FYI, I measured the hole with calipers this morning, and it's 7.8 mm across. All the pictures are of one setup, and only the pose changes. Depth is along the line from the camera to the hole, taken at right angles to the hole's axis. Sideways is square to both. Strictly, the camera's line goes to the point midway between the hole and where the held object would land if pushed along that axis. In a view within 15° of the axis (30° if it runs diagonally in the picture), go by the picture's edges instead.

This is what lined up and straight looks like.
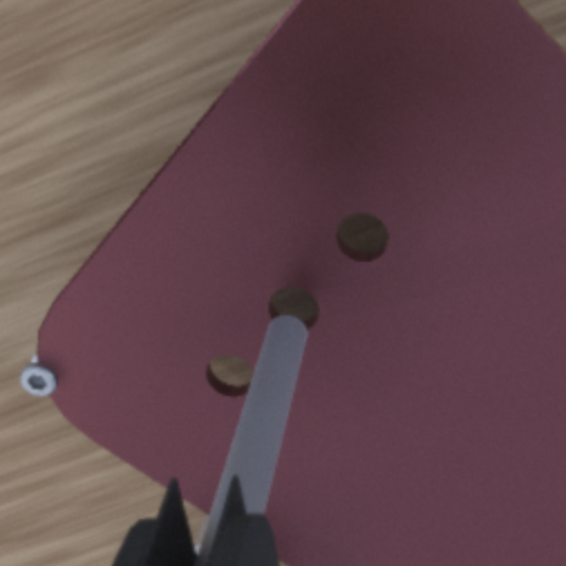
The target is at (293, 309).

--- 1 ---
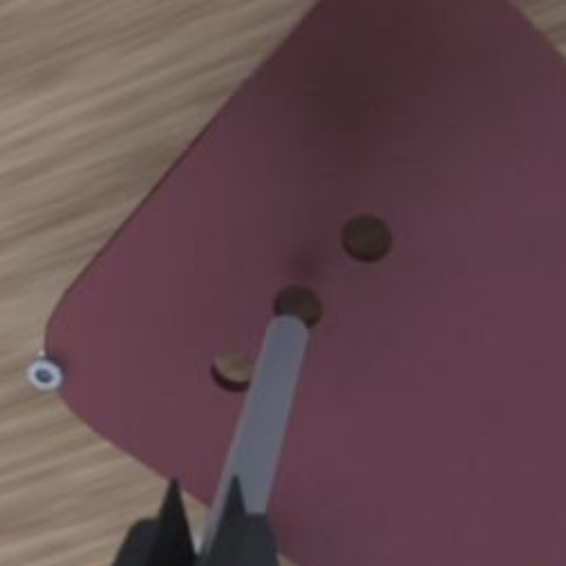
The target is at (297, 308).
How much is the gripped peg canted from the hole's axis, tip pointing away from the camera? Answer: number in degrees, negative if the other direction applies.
0
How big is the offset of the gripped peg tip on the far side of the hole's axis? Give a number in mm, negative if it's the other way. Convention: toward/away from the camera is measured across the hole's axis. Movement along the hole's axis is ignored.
-1.4
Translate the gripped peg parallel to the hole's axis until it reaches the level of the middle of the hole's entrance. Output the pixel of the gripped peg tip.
(296, 299)

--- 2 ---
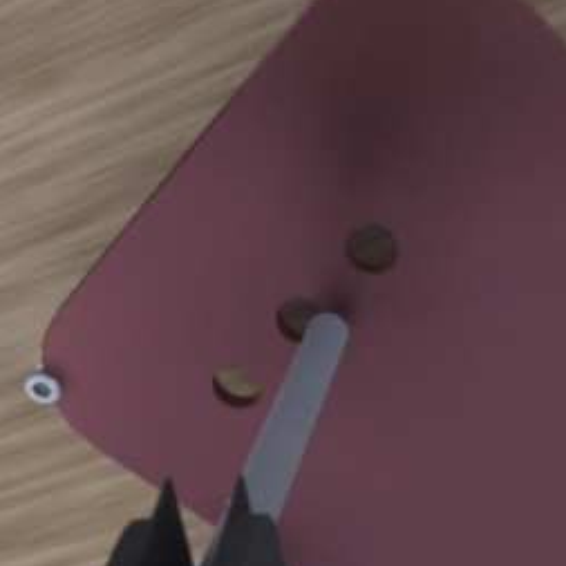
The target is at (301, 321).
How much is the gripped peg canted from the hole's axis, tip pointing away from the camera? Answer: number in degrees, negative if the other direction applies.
-2
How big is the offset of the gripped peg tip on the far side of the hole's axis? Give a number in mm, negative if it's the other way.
-1.6
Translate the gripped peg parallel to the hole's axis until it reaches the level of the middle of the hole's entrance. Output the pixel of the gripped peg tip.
(331, 321)

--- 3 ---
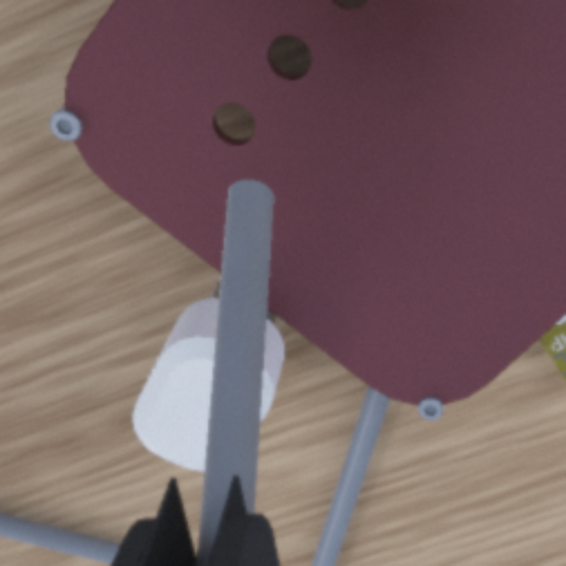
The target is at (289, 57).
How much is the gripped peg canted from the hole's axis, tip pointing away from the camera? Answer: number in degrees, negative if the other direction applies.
-23
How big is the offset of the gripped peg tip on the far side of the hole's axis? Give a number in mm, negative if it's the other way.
+0.3
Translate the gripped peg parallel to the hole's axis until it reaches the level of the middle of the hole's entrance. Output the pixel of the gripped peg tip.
(305, 68)

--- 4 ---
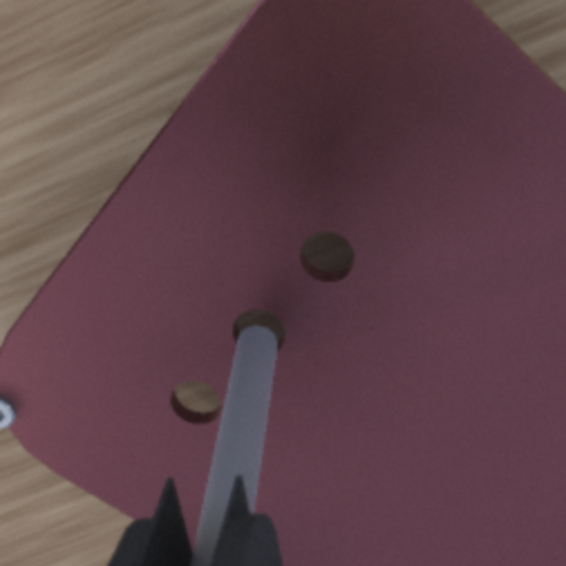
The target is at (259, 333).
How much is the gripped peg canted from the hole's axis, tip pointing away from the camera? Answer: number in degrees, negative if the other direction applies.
+3
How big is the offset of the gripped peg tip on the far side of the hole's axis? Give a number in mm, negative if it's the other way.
+1.6
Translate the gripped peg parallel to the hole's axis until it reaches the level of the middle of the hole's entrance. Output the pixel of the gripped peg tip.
(258, 342)

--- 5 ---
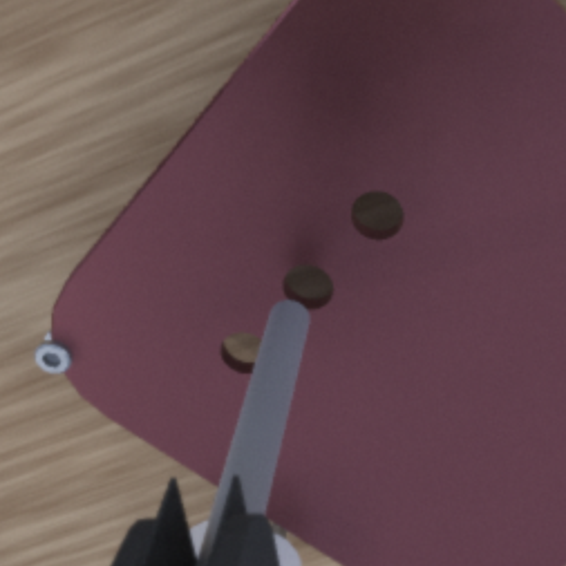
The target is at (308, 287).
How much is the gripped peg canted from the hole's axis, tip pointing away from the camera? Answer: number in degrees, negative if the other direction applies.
-1
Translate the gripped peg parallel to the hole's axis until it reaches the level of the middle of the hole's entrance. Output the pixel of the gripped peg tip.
(297, 287)

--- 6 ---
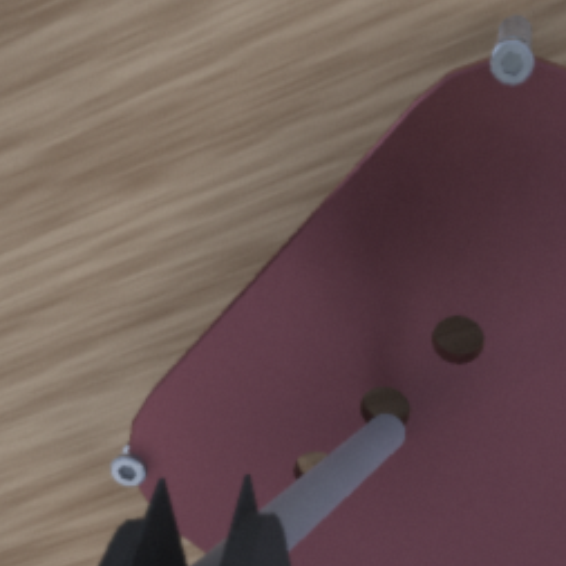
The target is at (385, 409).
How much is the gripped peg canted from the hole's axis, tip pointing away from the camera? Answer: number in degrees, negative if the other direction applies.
+10
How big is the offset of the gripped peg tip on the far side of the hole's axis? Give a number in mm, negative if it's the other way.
+3.3
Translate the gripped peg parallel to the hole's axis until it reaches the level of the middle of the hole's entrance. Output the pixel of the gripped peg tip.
(387, 428)

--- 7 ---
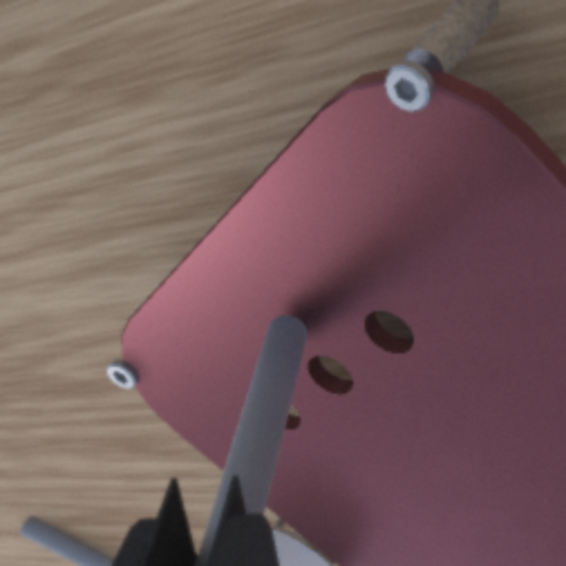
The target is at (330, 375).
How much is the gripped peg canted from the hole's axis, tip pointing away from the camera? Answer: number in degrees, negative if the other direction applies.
+23
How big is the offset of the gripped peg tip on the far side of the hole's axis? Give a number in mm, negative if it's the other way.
-4.3
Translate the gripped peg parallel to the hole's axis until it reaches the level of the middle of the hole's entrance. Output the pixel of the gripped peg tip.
(292, 326)
